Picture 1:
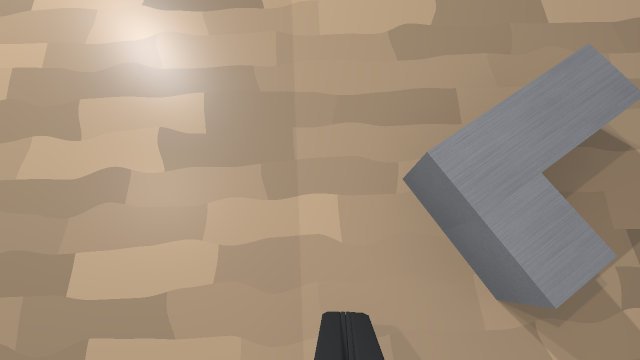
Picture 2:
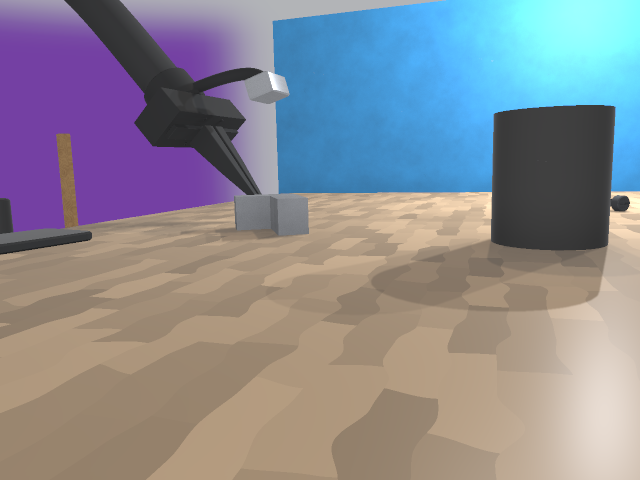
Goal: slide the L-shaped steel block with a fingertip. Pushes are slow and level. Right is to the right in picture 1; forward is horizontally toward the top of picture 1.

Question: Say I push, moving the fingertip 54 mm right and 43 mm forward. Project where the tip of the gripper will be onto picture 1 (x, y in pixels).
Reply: (484, 193)

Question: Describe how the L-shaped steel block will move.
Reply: It slides along with almost no turn.

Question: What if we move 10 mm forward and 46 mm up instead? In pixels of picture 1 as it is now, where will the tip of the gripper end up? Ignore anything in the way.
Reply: (362, 292)
